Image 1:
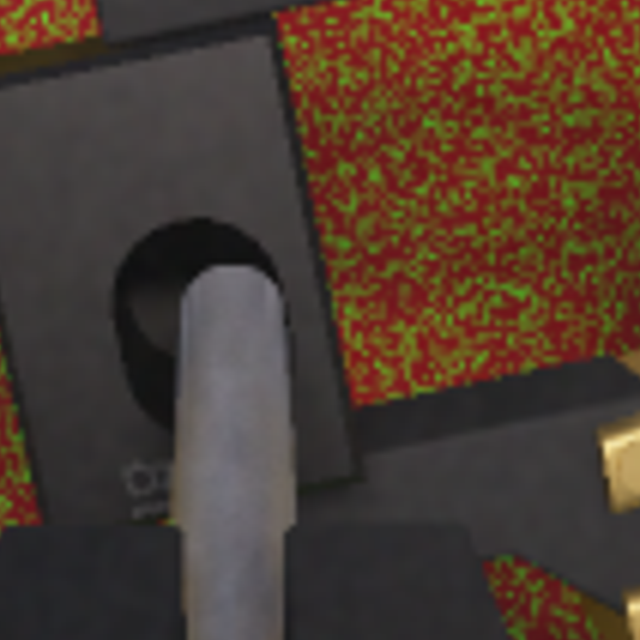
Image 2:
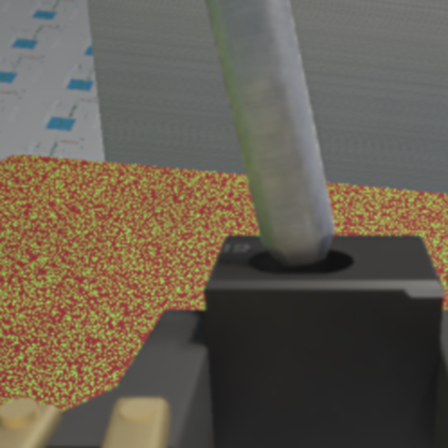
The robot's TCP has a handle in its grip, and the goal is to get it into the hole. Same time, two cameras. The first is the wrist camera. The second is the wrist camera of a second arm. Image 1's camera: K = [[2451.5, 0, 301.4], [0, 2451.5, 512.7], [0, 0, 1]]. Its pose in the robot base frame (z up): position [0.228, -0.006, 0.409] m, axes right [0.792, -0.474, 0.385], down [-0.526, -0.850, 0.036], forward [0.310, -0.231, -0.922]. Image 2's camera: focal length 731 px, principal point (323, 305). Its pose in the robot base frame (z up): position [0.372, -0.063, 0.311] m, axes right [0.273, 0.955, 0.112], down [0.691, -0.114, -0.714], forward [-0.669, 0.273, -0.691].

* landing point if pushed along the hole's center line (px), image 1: (232, 318)
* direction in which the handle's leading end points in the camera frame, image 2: [0.20, 0.93, 0.32]
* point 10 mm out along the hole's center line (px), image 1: (205, 353)
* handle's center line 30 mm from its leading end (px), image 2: (260, 63)
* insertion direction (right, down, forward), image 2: [0.00, 0.92, 0.39]
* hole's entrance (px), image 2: (301, 260)
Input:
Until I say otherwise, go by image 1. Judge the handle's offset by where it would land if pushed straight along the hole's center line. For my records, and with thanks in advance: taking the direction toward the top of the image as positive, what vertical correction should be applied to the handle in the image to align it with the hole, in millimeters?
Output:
-0.9 mm
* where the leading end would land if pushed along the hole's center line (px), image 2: (303, 265)
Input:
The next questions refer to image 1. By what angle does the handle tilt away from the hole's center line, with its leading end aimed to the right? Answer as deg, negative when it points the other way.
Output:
+1
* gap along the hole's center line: 0.9 mm
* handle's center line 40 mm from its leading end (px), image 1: (234, 556)
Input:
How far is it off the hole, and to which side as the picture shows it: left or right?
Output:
2.2 mm to the right
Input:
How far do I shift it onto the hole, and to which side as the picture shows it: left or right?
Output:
2.2 mm to the left
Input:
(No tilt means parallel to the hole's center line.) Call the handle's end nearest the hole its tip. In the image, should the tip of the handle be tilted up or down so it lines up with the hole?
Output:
down
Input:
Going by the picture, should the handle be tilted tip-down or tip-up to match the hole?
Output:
tip-down
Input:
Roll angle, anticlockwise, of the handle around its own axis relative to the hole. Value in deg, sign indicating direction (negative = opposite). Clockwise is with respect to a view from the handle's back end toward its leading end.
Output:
-11
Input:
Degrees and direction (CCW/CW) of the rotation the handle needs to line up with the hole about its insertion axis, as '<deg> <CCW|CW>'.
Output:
11 CCW
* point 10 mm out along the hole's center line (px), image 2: (300, 200)
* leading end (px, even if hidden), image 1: (232, 320)
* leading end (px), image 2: (303, 260)
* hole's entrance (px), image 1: (203, 330)
